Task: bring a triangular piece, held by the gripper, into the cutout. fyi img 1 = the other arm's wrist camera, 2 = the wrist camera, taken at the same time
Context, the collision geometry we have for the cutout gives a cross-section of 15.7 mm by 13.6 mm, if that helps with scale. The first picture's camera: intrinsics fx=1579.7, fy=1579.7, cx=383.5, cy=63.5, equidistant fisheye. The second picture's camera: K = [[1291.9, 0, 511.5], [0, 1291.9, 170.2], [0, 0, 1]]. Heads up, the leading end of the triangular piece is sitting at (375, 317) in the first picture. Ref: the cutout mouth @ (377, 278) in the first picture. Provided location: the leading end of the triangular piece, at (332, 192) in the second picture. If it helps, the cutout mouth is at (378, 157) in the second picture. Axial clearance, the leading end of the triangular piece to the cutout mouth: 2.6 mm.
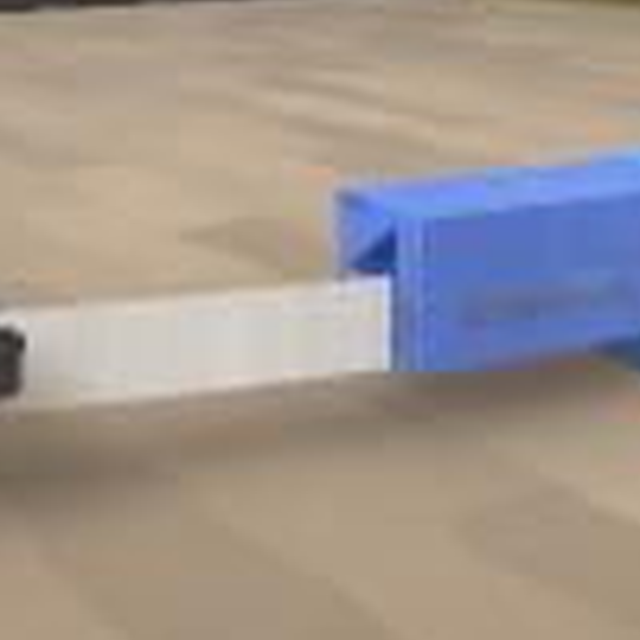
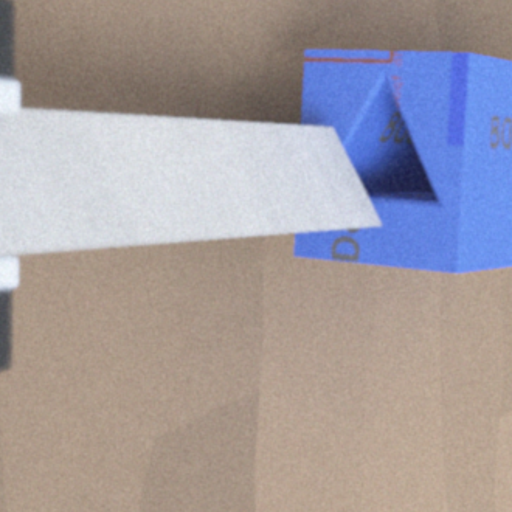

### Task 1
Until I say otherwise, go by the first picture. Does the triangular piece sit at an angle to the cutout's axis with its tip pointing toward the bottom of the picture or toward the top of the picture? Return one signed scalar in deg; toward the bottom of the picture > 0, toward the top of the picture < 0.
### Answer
1.9
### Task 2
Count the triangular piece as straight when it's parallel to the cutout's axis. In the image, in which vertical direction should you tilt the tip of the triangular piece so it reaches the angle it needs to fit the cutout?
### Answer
Up
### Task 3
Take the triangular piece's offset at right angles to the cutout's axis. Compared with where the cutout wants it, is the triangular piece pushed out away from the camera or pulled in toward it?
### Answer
Pulled in
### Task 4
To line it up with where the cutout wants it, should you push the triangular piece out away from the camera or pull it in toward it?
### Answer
Push out
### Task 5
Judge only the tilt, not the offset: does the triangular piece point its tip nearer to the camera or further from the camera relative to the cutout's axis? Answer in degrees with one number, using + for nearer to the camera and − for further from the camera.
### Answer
-1.1
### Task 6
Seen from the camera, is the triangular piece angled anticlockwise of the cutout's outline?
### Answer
Yes
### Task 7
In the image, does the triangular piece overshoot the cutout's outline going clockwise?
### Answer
No.
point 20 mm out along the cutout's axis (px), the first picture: (246, 297)
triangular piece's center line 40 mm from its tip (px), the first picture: (98, 347)
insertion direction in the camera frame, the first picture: [0.87, -0.06, 0.48]
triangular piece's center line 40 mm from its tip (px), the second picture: (84, 199)
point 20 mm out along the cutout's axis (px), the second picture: (273, 153)
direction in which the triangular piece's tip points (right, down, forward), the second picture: [0.40, 0.00, 0.92]
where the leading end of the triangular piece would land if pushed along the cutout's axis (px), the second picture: (345, 192)
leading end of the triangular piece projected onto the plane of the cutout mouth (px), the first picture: (392, 314)
